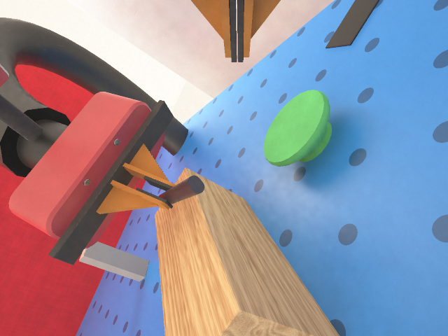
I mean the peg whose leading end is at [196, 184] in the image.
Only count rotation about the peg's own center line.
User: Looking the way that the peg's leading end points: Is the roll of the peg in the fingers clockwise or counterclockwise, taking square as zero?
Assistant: counterclockwise
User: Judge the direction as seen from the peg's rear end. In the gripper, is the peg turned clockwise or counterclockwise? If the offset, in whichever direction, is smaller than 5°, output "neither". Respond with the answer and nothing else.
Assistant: counterclockwise
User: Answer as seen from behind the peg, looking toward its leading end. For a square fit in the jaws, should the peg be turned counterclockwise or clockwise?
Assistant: clockwise
